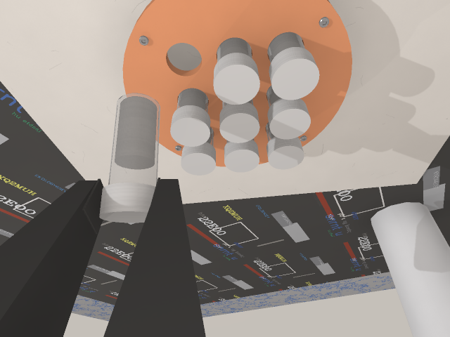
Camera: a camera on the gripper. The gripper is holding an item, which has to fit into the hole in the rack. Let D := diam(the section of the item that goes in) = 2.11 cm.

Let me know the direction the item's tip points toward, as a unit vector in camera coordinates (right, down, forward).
[-0.05, -0.93, 0.36]
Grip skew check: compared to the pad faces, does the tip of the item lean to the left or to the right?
left
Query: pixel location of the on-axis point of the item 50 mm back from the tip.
[132, 198]
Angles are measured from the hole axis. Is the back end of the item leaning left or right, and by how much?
Right, 8°
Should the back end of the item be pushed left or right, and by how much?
Left, 8°
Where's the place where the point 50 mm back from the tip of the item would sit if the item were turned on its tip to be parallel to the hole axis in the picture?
[116, 182]
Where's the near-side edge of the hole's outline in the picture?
[188, 43]
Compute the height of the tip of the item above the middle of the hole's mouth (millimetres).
46.9 mm
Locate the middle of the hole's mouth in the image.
[184, 60]
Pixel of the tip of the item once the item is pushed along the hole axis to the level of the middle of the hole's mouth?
[152, 57]
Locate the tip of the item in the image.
[139, 104]
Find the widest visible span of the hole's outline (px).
37 px
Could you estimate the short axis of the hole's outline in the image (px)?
32 px
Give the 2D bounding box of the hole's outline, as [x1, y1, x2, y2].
[166, 42, 201, 76]
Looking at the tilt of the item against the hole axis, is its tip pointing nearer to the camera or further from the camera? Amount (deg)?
nearer, 17°
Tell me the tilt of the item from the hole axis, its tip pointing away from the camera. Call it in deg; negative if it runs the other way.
-17
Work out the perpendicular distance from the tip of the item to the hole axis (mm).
19.3 mm
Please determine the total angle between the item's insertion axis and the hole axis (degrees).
19°
